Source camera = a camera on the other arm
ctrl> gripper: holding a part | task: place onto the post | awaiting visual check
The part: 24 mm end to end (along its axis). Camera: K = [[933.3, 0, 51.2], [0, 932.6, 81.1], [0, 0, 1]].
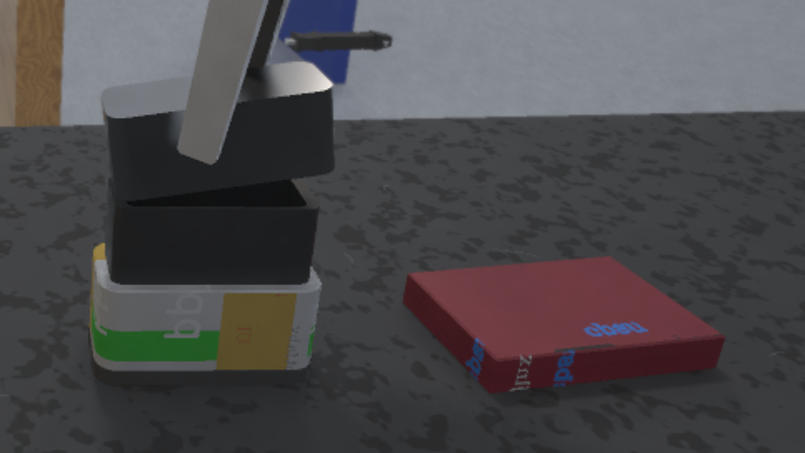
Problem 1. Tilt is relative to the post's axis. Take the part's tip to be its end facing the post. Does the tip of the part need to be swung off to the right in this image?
No.
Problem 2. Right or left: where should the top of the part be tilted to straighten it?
right
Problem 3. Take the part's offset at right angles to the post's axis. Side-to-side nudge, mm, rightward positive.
-1.4 mm
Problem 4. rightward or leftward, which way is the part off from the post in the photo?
rightward
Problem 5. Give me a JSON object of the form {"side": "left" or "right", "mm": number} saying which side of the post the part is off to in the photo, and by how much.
{"side": "right", "mm": 1.4}
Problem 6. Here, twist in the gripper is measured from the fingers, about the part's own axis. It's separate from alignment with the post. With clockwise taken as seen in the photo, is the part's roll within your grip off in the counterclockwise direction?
Yes
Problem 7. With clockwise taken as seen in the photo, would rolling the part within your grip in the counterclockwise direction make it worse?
Yes
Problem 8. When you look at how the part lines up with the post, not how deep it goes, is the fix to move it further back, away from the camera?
No
